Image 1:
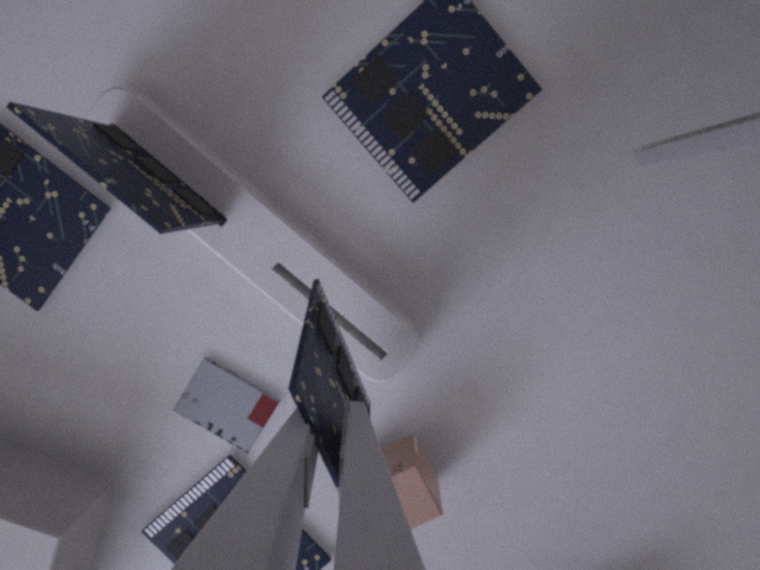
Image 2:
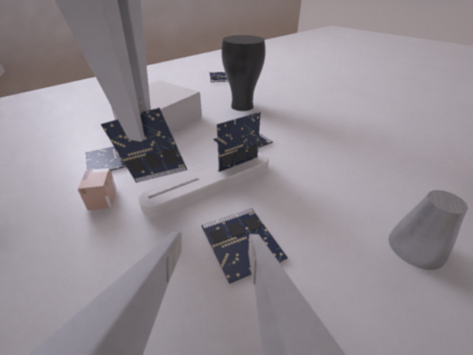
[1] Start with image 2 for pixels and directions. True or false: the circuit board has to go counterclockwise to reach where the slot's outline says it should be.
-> True.
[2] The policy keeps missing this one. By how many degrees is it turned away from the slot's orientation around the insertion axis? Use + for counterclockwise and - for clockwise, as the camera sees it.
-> -31°
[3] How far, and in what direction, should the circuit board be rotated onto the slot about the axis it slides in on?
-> 31 degrees counterclockwise
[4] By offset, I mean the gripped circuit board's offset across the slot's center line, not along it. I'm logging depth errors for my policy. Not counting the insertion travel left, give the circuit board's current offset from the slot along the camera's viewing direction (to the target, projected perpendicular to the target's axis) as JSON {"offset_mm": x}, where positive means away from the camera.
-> {"offset_mm": -1}
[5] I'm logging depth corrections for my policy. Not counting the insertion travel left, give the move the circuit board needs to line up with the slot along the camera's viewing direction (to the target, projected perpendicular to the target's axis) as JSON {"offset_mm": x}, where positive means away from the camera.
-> {"offset_mm": 1}
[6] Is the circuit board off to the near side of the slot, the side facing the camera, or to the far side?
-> near
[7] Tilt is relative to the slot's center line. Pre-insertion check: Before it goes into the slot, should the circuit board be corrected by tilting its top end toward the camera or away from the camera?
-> Its top end should be tilted 7° toward the camera.
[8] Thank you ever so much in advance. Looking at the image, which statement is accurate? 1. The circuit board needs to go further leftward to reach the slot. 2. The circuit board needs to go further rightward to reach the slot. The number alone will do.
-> 2
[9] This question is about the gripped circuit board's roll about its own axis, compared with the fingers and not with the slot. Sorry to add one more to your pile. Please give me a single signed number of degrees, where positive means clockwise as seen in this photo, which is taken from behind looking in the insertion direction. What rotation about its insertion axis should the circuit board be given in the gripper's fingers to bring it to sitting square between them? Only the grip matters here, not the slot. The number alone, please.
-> 21
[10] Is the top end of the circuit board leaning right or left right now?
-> Left
